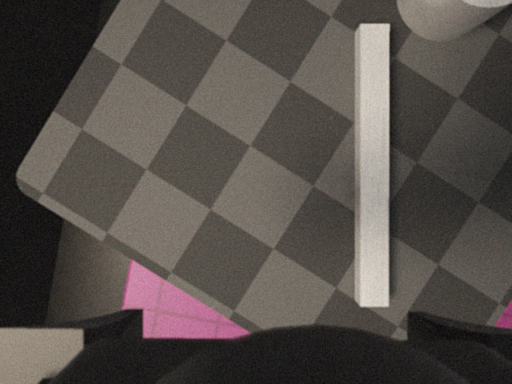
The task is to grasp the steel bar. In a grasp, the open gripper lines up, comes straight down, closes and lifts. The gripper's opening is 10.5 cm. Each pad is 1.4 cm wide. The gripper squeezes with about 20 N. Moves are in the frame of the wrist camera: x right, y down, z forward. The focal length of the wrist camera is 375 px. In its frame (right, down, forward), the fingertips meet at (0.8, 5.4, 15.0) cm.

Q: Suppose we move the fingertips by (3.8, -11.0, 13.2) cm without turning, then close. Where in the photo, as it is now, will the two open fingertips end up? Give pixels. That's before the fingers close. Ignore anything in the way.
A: (247, 115) and (387, 117)

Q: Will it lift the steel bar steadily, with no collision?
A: No.

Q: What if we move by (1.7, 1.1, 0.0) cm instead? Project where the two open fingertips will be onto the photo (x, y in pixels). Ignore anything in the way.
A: (185, 352) and (448, 355)

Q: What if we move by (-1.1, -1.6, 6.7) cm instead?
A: (159, 255) and (341, 257)

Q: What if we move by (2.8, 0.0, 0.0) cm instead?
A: (213, 325) and (476, 327)
